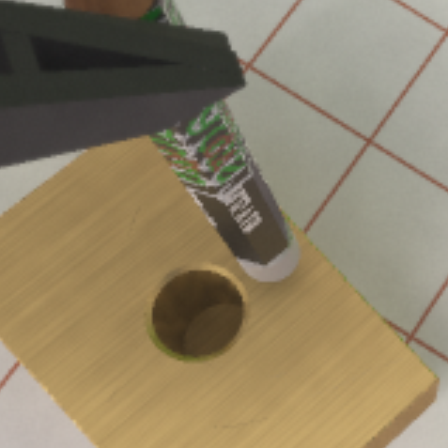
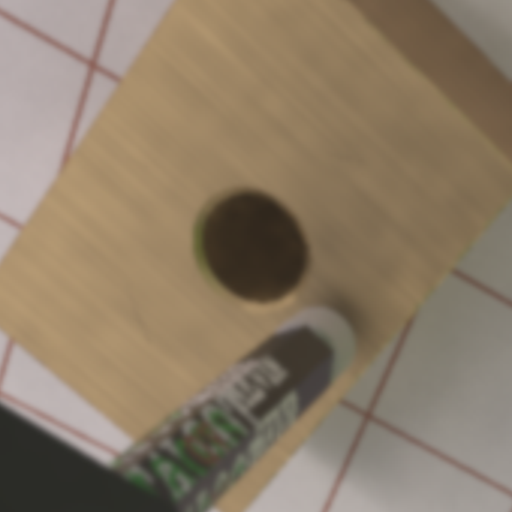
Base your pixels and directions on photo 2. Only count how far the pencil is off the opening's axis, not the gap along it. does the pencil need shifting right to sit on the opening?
no
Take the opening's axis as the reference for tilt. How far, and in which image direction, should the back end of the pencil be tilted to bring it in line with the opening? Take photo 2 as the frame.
2° to the left
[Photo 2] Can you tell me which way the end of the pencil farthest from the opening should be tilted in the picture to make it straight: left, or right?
Left
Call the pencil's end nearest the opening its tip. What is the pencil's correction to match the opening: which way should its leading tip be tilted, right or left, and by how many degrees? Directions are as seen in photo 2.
Right, 2 degrees
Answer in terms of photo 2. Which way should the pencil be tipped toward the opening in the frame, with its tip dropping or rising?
rising
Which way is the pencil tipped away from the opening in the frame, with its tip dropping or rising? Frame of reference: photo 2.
dropping
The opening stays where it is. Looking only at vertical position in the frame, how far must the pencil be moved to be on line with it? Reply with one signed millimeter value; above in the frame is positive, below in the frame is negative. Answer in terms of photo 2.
+11 mm
